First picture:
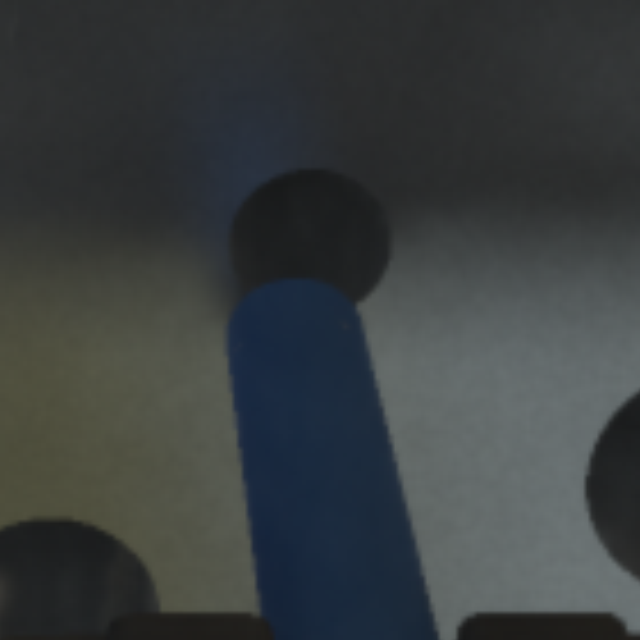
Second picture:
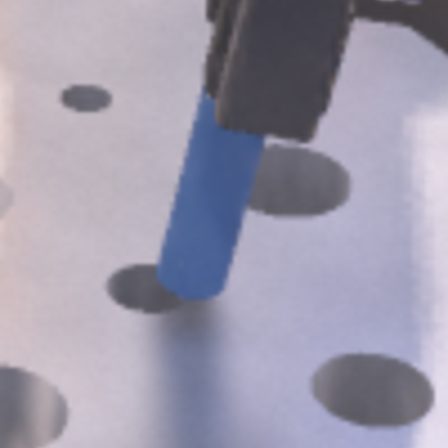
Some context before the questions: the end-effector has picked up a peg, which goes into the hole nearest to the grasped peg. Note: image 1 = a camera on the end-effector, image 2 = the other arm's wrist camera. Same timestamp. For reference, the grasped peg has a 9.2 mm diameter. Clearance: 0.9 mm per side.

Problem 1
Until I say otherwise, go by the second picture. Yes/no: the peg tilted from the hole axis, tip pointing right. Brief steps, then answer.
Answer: Tip at (189, 283)
20 mm back along its center line: (223, 154)
If it were straight, that would be at (204, 152)
The difference has a component of 19.0 px right
At about 8.08 px/mm, that's 19.0 / 8.08 = 2.4 mm
Its rear end leans asin(2.4 / 20) = 7° that way, so its tip points left
Final answer: no

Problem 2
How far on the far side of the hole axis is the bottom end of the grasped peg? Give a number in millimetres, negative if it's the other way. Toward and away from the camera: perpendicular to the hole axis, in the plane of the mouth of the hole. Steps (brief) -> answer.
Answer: The second picture: tip at (189, 283), hole at (147, 288)
The first picture: tip at (293, 330), hole at (309, 244)
Let g be the gap along the axis, d the offset away from the second picture's camera, and s the offset to the right in the second picture
s ≈ 5.3 mm
In the second picture it looks 1.1 mm out along the axis: 0.82 g + 0.57 d - 0.01 s = 1.1
In the first picture it looks -2.5 mm across the axis (right is positive): 0.96 d - 0.28 s = -2.5
Solving: g = 2.1 mm, d = -1.1 mm
Final answer: -1.1
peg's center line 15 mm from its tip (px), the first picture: (317, 463)
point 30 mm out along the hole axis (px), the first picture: (368, 466)
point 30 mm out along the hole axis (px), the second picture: (167, 90)
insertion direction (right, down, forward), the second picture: [-0.01, 0.78, 0.63]
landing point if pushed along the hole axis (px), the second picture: (187, 297)
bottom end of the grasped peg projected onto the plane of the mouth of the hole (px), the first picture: (290, 316)
